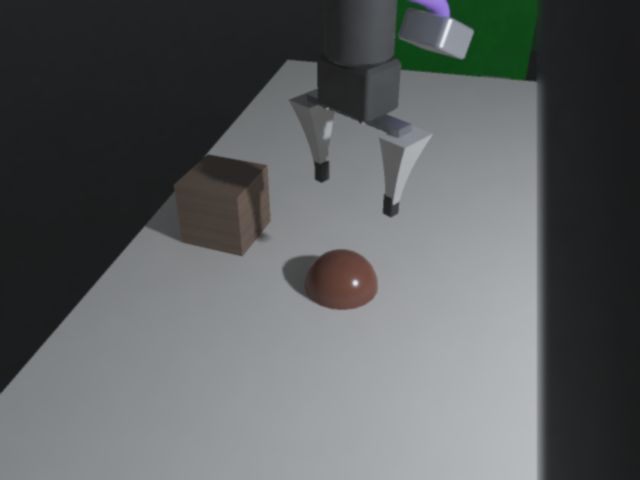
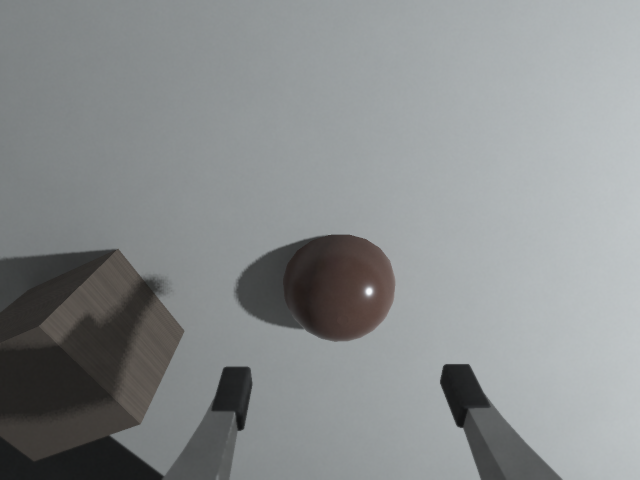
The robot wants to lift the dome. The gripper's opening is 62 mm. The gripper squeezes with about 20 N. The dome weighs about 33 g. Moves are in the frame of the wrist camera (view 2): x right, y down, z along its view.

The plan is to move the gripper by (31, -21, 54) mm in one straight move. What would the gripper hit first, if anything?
The dome

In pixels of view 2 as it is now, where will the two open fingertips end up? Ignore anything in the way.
(337, 288) and (466, 287)

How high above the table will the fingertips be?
20 mm
